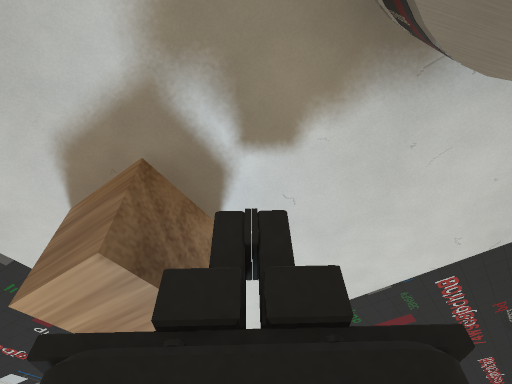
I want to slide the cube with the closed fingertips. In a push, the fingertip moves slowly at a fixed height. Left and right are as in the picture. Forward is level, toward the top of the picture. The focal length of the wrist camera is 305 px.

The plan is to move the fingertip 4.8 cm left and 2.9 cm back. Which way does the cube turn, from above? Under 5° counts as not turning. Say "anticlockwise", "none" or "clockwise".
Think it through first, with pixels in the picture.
The push goes from [251, 227] to [139, 276].
In the picture, it goes mostly left.
The center of mass is at [132, 258]. Projected to the push's height, it's at [127, 270].
The push's line passes below the center of mass.
Pushing left, below the center of mass, turns it clockwise.
Answer: clockwise

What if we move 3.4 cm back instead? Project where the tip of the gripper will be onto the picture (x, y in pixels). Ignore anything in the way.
[252, 280]

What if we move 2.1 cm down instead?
[250, 190]

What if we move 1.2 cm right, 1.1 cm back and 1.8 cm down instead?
[278, 214]

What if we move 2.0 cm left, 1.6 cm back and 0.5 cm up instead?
[199, 266]

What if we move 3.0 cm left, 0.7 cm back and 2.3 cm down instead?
[181, 200]

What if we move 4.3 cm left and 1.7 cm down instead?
[144, 198]
